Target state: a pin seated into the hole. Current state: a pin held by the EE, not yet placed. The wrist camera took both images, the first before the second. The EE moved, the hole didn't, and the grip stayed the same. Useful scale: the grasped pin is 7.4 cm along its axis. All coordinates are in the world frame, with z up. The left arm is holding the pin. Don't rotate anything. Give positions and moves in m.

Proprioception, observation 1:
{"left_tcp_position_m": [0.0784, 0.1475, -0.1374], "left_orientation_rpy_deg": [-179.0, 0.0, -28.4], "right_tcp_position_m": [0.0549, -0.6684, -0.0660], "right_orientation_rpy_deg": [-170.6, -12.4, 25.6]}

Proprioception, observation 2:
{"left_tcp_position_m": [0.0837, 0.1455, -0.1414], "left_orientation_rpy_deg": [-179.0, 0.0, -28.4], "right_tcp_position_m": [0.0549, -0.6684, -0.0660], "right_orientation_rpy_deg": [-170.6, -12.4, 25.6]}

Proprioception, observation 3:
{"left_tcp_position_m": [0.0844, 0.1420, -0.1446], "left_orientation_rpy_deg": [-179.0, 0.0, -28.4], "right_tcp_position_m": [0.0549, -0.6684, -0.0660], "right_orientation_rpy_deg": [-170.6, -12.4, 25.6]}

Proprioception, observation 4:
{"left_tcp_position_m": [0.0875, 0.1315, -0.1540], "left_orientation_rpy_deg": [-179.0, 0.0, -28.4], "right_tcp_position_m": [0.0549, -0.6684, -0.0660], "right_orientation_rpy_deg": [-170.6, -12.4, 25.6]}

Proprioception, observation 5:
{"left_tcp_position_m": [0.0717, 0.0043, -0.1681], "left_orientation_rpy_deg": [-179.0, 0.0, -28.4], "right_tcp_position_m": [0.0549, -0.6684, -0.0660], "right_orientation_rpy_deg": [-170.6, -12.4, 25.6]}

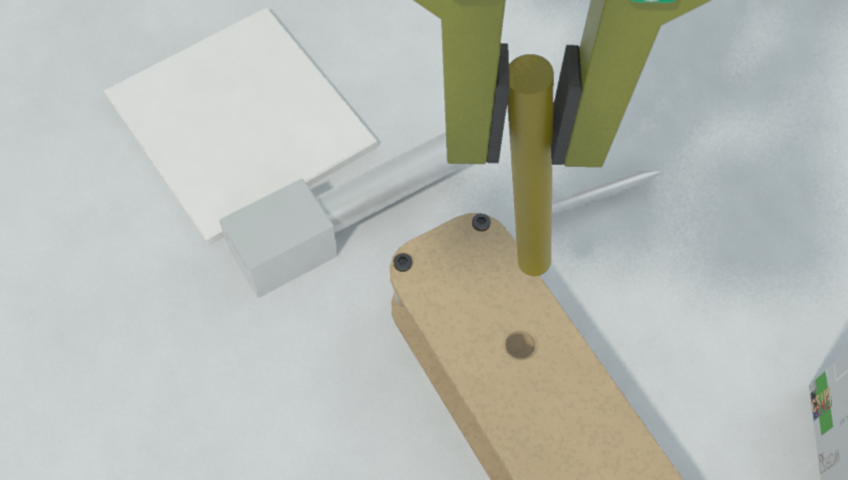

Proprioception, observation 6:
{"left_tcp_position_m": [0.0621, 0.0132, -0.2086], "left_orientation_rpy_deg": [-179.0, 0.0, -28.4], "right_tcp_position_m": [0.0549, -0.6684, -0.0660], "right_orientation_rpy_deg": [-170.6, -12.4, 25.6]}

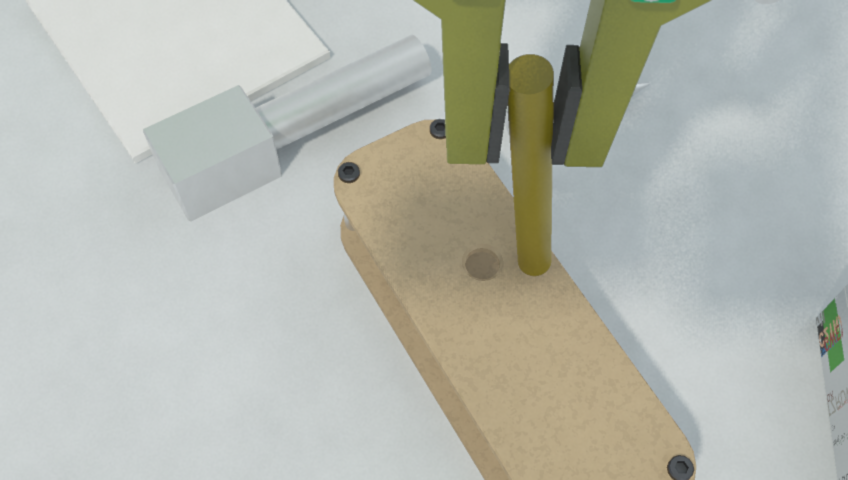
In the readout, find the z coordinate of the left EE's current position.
-0.2086

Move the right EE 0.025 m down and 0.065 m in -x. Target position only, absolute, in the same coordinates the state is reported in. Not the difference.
[-0.0101, -0.6684, -0.0910]

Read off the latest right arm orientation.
[-170.6, -12.4, 25.6]
